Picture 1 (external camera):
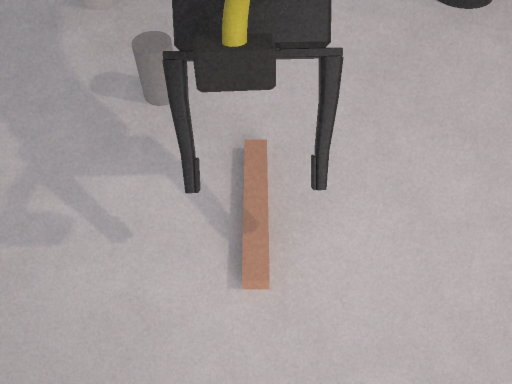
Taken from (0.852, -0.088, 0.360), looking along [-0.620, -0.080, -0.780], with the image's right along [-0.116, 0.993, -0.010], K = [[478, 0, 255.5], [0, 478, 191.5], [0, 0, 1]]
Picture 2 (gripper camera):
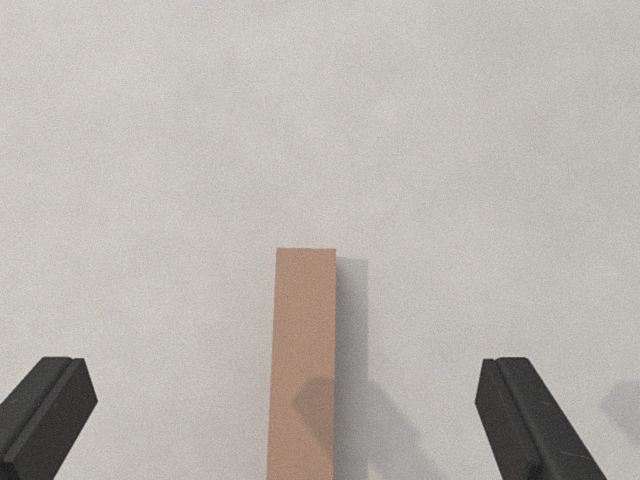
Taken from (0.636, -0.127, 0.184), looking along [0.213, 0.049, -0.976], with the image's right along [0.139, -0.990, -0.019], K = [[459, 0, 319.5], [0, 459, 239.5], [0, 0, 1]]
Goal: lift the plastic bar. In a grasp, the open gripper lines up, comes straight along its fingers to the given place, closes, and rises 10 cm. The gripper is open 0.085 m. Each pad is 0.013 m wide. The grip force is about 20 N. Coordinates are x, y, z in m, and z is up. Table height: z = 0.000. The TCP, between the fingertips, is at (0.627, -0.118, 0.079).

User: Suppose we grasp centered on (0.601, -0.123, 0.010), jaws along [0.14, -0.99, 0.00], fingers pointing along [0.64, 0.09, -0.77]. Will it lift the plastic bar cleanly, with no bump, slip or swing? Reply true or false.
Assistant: true
